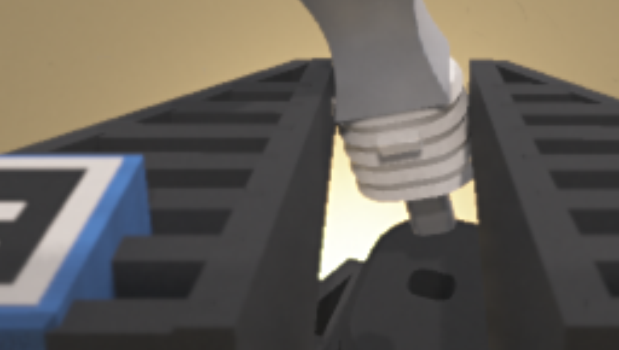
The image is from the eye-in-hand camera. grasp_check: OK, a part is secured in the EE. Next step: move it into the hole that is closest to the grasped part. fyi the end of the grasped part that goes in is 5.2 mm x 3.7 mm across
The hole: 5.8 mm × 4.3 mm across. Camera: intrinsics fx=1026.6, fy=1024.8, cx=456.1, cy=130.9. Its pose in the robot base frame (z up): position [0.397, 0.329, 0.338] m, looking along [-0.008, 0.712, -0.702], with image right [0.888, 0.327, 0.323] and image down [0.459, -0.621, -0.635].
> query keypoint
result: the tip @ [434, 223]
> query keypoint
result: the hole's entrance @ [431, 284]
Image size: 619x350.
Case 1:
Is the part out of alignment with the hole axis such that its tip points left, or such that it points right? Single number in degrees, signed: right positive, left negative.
14

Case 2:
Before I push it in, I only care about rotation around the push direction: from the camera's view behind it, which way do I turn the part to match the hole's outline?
Clockwise

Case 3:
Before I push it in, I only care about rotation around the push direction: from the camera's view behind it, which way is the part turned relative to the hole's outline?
Counterclockwise

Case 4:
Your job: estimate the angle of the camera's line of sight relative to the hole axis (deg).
39

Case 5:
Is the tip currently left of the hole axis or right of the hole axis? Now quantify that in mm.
0.2 mm left

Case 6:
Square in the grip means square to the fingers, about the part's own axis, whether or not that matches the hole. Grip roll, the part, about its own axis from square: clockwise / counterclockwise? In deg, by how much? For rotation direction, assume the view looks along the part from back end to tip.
1 degree clockwise

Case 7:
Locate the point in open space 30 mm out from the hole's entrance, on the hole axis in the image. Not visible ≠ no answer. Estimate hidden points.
[444, 100]

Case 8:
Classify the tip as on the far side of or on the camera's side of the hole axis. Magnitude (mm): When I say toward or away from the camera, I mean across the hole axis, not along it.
0.0 mm

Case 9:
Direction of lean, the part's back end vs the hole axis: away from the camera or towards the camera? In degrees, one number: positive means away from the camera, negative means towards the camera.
3

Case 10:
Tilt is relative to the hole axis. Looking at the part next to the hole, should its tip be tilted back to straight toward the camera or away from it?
Its tip should be tilted back away from the camera.

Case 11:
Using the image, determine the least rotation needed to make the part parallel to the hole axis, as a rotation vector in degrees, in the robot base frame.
[-1, 15, 0]

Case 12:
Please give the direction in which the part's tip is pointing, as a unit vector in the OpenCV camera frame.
[0.19, 0.76, 0.62]

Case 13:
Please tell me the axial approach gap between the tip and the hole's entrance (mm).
11.0

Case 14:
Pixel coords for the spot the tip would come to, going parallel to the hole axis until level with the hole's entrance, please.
[430, 283]

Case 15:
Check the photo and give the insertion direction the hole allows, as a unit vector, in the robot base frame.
[0.28, 0.00, -0.96]

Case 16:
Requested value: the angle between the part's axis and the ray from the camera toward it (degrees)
47

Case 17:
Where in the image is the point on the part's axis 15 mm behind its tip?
[406, 125]

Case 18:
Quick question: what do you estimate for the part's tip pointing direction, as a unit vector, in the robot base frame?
[0.52, 0.03, -0.86]
